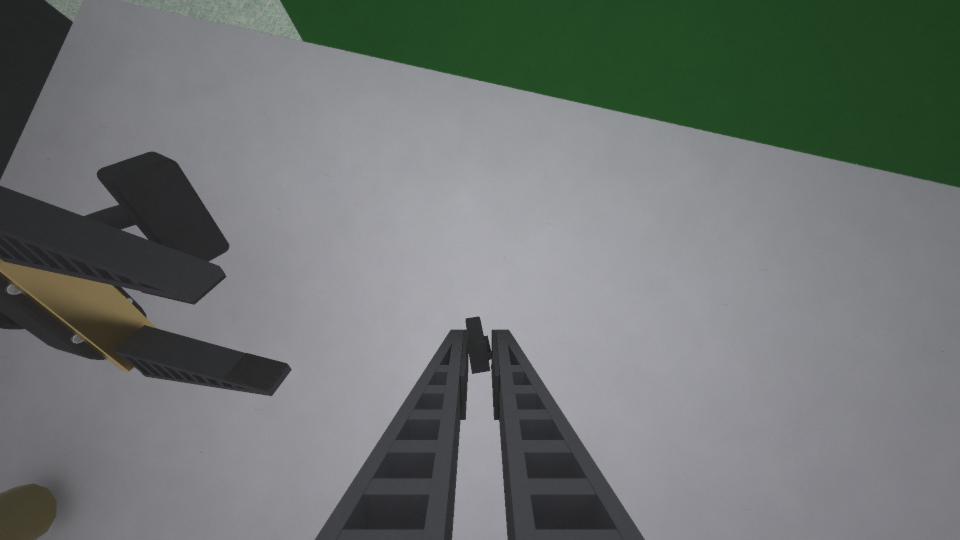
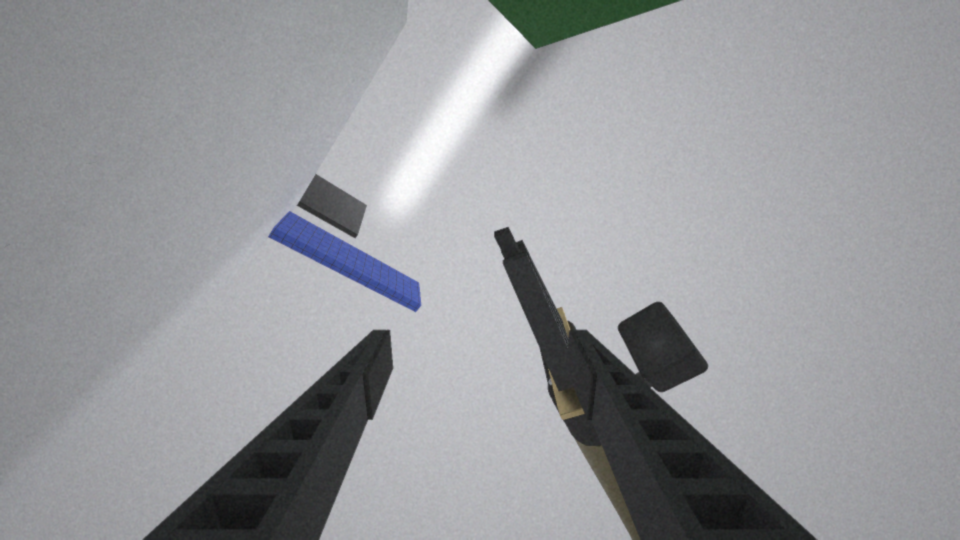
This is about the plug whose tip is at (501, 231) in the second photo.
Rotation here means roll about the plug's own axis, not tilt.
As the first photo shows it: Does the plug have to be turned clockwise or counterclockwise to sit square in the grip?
clockwise
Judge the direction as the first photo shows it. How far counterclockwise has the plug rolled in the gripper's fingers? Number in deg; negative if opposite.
8
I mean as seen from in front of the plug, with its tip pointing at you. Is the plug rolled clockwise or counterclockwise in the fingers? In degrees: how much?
clockwise, 8°
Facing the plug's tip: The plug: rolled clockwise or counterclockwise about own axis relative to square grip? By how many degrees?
clockwise, 8°
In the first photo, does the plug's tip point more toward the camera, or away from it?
away
